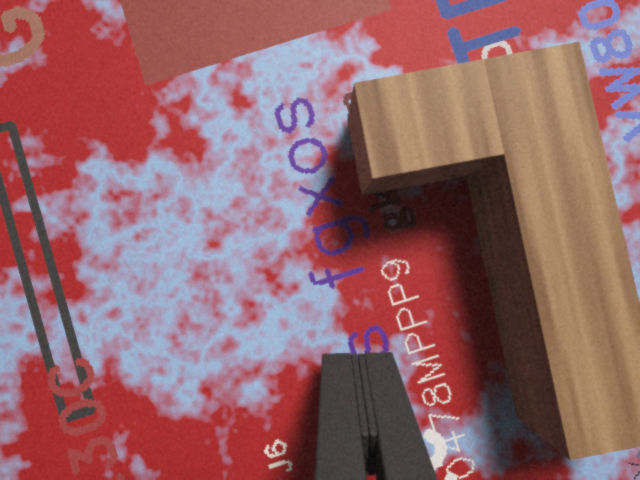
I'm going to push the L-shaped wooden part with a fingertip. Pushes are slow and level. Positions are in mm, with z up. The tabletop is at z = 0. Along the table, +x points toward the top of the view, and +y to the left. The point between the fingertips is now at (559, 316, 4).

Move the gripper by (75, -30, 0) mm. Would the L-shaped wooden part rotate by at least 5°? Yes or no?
Yes
